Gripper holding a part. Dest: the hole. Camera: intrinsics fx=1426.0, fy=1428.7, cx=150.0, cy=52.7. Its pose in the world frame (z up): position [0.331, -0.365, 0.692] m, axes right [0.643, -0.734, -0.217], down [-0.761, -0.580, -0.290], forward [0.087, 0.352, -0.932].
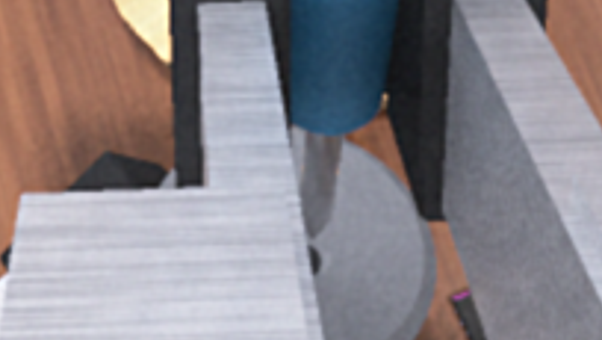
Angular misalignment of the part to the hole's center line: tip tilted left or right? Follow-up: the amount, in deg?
Right, 6°
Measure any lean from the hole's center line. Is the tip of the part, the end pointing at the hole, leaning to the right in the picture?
Yes
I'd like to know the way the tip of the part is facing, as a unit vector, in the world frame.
[-0.35, -0.09, -0.93]
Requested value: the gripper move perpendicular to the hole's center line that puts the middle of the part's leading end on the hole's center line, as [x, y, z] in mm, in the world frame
[0.1, 0.5, 0.0]
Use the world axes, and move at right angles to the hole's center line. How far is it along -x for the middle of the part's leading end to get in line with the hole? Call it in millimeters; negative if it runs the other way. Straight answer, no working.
-0.1
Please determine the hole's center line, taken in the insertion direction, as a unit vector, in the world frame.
[-0.41, 0.00, -0.91]
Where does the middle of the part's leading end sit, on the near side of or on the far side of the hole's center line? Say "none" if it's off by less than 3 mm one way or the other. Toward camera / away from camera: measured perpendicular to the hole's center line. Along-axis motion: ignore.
none
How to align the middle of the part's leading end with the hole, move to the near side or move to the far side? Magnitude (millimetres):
Far side, 0.3 mm
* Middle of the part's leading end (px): (313, 237)
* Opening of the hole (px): (303, 256)
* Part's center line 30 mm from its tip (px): (329, 84)
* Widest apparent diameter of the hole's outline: 40 px
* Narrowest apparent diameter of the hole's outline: 35 px
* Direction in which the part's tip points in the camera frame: [0.04, 0.59, 0.81]
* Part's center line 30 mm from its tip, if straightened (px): (362, 89)
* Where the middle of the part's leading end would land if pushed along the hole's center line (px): (305, 260)
